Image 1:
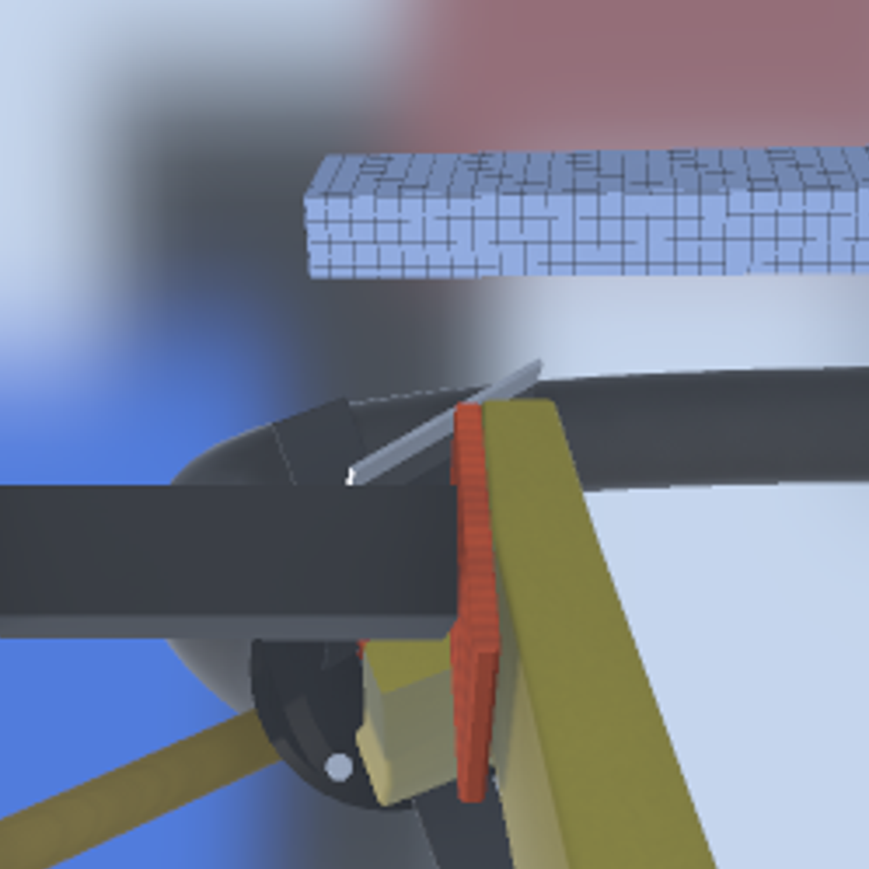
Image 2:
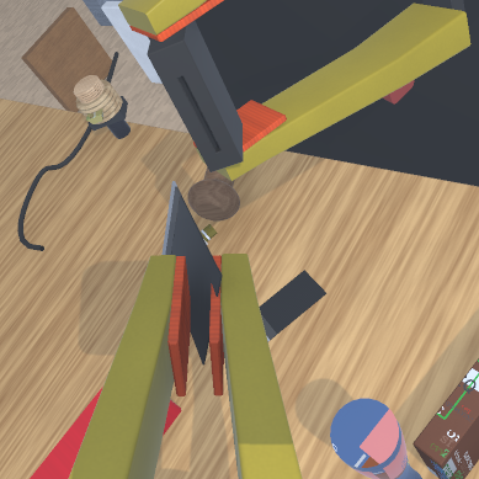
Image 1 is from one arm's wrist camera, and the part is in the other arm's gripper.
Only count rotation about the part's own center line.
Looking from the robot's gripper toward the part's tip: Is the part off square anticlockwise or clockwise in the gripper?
clockwise
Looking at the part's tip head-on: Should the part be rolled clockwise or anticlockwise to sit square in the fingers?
clockwise
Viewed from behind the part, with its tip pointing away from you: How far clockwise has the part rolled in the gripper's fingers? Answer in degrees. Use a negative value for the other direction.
12
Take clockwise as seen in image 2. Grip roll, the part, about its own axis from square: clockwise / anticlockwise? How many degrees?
clockwise, 12°
